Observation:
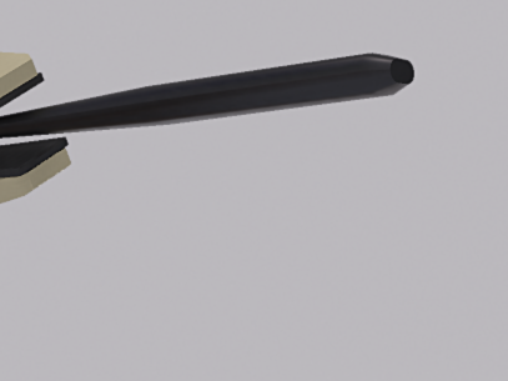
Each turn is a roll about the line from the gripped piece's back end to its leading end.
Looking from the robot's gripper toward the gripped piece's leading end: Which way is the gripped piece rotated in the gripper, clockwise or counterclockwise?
counterclockwise
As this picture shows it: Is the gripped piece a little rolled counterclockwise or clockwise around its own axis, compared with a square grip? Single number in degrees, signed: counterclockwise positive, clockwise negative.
-28
